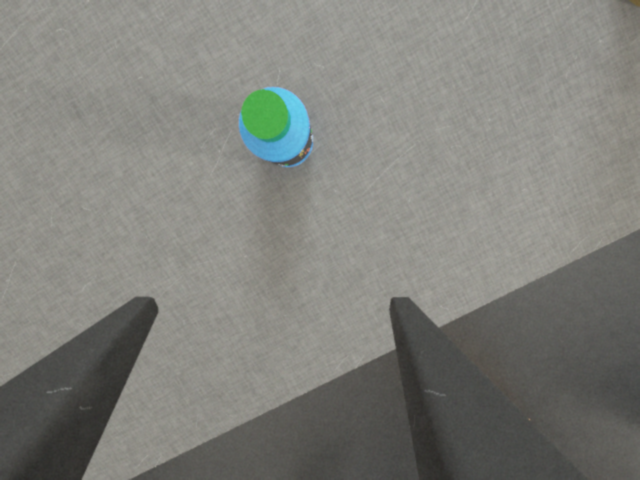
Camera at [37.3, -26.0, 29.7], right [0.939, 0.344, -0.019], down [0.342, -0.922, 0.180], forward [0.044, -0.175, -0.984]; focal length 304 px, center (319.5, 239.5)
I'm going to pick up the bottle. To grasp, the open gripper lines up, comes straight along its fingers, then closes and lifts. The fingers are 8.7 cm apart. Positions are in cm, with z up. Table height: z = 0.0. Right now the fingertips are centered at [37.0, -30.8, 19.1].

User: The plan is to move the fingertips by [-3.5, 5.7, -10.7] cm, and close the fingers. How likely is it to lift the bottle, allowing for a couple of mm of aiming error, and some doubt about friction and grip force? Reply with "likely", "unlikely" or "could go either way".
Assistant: unlikely

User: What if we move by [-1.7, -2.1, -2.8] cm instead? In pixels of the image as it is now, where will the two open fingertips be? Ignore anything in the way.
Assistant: [143, 308] and [327, 308]

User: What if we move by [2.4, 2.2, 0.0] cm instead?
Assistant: [234, 271] and [475, 271]
